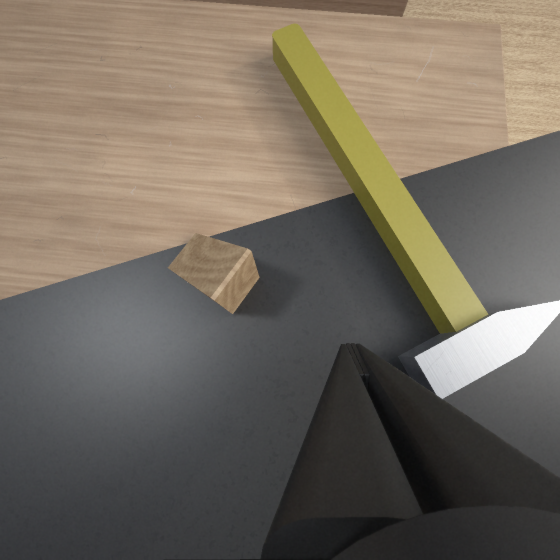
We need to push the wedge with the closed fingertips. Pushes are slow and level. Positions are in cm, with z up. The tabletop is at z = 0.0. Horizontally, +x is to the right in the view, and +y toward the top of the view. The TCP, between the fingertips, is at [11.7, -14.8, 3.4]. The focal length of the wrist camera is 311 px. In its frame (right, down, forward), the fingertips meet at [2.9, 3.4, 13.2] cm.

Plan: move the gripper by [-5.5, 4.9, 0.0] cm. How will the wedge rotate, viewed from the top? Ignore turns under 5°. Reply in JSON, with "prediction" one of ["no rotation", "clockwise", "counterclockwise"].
{"prediction": "counterclockwise"}

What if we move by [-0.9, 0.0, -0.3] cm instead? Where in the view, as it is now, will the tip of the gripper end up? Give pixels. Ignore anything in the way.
[327, 359]

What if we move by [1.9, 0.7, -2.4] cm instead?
[376, 343]

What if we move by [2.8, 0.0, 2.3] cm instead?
[443, 361]

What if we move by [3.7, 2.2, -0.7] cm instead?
[423, 311]

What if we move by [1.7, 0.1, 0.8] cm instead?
[397, 358]
